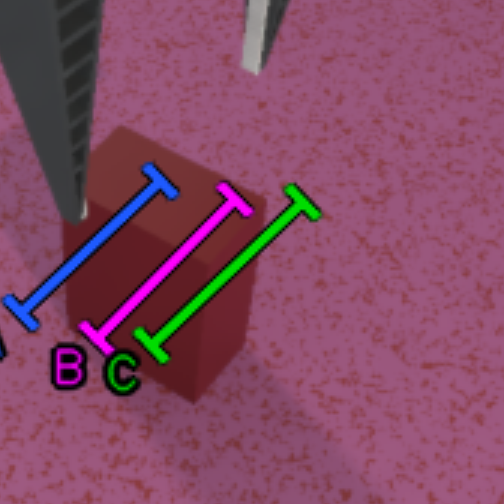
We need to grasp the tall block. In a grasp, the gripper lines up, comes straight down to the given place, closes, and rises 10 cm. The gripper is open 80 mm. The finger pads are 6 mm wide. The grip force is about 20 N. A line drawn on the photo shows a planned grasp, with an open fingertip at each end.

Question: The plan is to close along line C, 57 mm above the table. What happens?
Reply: It's held firmly, and lifts cleanly.
